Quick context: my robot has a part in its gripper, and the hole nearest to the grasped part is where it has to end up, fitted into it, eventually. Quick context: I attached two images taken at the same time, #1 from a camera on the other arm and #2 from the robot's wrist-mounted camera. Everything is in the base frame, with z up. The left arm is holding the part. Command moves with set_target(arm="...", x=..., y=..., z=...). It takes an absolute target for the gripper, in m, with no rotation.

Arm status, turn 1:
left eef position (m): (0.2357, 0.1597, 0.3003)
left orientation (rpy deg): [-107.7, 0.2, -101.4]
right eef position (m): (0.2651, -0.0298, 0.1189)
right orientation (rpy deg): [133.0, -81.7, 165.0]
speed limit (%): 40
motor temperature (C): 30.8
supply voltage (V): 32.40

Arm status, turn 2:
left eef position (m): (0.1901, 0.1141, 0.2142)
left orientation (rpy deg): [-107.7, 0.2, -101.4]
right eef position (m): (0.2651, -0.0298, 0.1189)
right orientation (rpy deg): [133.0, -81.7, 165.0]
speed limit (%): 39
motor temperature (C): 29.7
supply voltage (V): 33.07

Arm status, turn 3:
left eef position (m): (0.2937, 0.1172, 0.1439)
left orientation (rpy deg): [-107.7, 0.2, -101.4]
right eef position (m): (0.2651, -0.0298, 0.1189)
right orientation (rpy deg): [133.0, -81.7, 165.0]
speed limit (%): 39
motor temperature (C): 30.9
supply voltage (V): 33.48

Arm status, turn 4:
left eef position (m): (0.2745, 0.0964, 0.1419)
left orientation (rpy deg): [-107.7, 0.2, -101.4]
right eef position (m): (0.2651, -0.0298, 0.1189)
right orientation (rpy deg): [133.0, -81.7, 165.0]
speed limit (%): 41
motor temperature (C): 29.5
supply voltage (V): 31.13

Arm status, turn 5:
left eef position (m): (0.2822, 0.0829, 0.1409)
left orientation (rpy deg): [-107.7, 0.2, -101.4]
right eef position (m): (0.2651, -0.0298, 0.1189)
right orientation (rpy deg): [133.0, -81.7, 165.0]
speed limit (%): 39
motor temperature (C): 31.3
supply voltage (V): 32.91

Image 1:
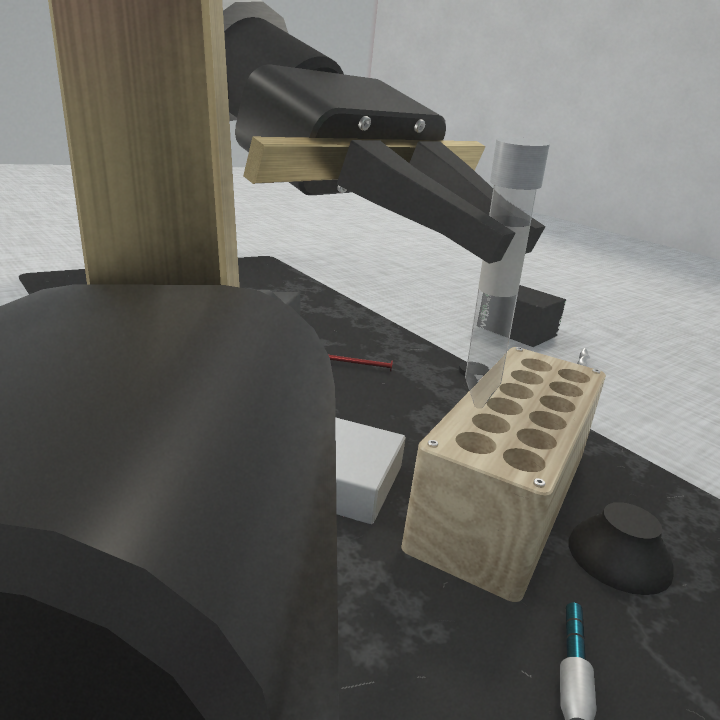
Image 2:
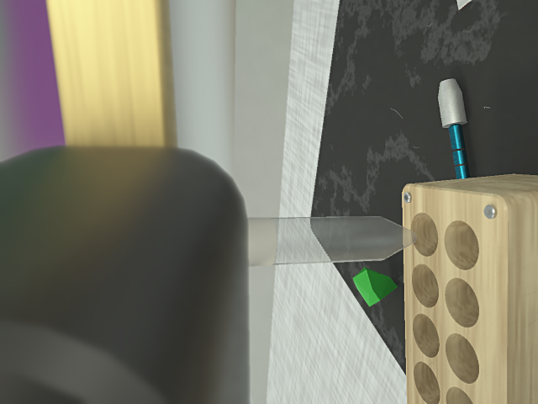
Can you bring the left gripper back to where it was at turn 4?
set_target(arm="left", x=0.2745, y=0.0964, z=0.1419)
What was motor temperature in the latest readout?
31.3 C
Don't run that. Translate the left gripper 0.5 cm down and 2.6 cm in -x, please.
set_target(arm="left", x=0.2562, y=0.0829, z=0.1359)
